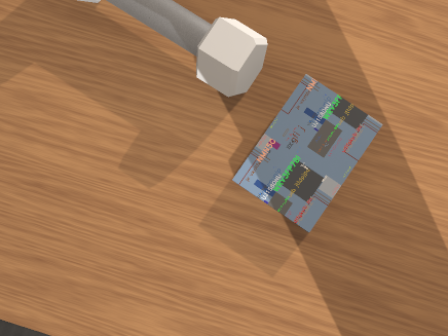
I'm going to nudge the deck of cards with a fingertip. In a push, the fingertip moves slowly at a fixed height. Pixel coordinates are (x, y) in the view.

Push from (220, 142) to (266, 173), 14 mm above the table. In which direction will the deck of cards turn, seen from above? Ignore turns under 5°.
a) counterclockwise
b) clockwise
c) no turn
a
